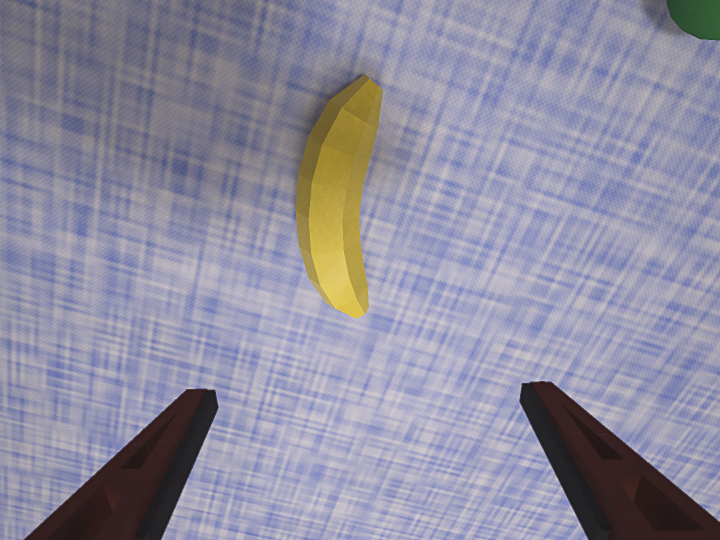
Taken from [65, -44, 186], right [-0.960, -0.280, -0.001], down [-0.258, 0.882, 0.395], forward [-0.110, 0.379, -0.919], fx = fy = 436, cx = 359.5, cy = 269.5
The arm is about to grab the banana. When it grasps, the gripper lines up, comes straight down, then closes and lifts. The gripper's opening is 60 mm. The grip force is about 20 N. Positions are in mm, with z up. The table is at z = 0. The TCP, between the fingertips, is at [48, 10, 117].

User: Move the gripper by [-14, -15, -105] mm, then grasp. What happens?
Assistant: A finger hits the banana on the way in.

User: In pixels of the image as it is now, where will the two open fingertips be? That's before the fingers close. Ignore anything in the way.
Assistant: [334, 207] and [480, 203]
